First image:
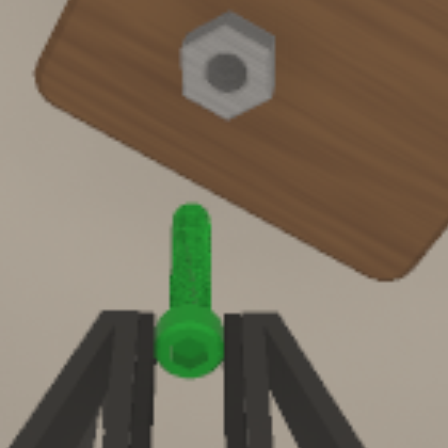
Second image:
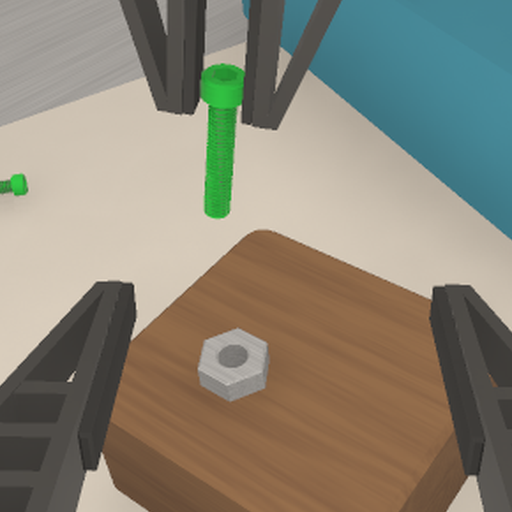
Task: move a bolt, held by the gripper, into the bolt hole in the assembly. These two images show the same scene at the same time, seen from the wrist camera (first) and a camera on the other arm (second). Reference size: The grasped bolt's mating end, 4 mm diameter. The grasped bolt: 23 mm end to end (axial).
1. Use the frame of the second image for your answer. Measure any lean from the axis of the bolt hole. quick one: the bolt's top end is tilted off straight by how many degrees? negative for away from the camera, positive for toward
+1.7°
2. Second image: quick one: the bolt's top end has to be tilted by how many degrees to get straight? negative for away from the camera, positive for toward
-1.7°
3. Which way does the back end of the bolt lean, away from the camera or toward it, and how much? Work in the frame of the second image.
Toward the camera, 1.7 degrees.
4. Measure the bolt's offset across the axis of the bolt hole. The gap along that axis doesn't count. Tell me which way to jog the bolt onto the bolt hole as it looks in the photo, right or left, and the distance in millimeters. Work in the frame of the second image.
Left, 1 millimeter
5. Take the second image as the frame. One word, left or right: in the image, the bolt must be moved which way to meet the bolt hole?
left
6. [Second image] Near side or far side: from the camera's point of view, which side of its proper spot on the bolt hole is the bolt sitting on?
Near side
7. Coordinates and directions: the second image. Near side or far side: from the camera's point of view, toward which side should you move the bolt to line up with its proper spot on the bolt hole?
Far side
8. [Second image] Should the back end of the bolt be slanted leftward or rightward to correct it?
It should be slanted leftward.
